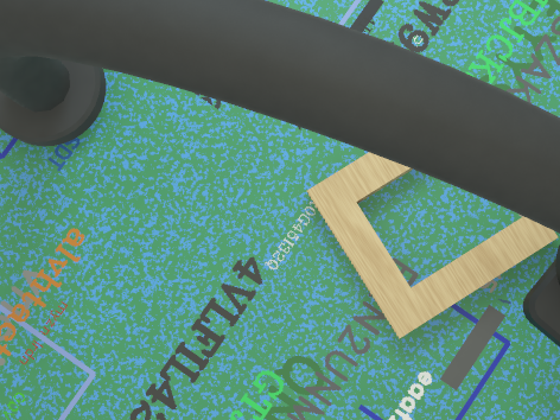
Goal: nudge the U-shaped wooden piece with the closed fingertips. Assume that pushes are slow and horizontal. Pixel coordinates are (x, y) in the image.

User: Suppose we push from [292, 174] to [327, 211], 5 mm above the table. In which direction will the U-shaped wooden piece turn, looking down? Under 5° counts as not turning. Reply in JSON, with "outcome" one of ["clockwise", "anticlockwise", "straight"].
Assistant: {"outcome": "anticlockwise"}
